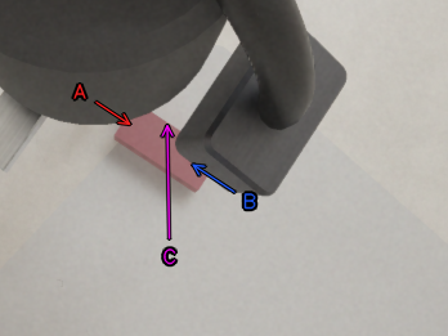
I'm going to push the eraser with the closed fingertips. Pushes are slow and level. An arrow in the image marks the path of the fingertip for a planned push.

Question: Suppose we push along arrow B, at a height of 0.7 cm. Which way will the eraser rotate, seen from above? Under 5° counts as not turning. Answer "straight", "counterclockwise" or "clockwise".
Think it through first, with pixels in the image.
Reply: The push goes from (234, 192) to (193, 165).
In the image, it goes mostly left.
The center of mass is at (166, 148).
The push's line passes through the center of mass.
Pushing left, through the center of mass, slides it with almost no turn.
Answer: straight
